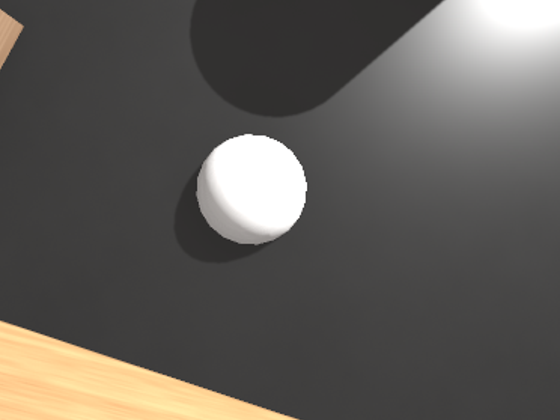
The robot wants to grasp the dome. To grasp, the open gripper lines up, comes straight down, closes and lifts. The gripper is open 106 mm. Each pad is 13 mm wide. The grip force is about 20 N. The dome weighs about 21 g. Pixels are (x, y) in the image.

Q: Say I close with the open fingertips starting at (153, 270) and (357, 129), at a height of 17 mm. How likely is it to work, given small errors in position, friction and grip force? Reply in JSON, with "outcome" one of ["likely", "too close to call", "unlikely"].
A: {"outcome": "too close to call"}
